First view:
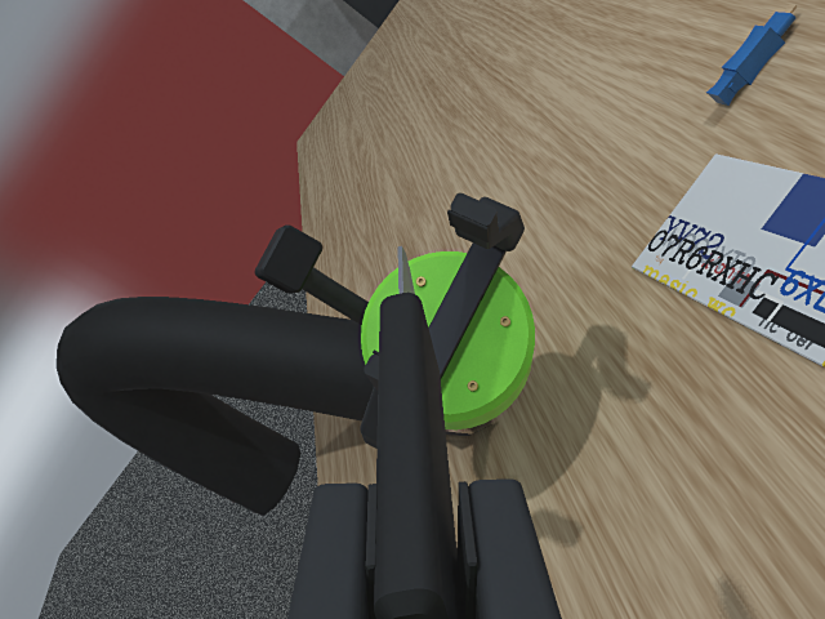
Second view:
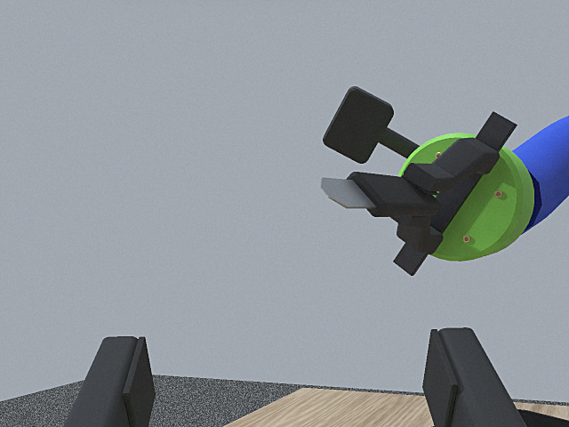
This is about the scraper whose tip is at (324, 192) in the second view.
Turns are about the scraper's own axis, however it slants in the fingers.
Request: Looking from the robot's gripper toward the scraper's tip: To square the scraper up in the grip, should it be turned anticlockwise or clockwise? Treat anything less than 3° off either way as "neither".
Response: clockwise

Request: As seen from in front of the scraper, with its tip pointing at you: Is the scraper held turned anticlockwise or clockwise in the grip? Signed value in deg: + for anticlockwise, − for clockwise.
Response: -12

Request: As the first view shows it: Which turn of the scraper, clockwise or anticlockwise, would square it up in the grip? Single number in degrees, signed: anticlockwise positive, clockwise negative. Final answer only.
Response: -12

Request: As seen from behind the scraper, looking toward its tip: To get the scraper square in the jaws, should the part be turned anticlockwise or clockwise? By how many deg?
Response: clockwise, 12°

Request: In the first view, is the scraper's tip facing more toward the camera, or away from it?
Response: away
